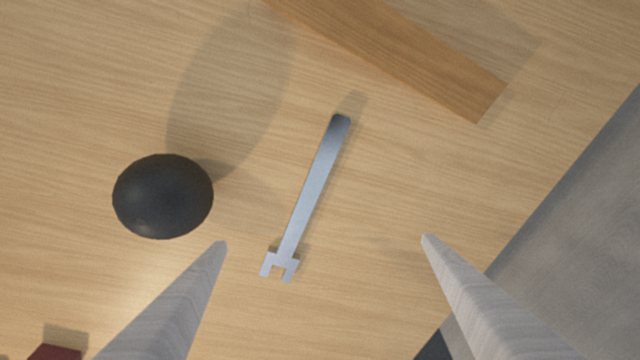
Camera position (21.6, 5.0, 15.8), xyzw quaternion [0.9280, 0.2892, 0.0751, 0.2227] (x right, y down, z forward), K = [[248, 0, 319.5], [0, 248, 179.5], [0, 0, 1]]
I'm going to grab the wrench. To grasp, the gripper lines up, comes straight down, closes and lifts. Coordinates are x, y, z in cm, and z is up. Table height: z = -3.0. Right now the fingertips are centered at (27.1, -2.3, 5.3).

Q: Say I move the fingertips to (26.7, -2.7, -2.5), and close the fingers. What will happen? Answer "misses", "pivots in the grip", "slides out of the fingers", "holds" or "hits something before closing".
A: slides out of the fingers

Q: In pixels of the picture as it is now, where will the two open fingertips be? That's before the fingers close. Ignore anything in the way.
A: (251, 181) and (379, 176)

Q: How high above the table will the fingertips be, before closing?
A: 0.5 cm

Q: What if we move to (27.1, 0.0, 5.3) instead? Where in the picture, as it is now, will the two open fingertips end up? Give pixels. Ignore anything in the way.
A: (246, 216) and (454, 208)

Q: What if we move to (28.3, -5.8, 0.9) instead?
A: (240, 241) and (378, 236)

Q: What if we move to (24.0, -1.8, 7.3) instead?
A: (151, 239) and (396, 230)

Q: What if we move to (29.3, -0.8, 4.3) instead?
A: (278, 233) and (460, 226)
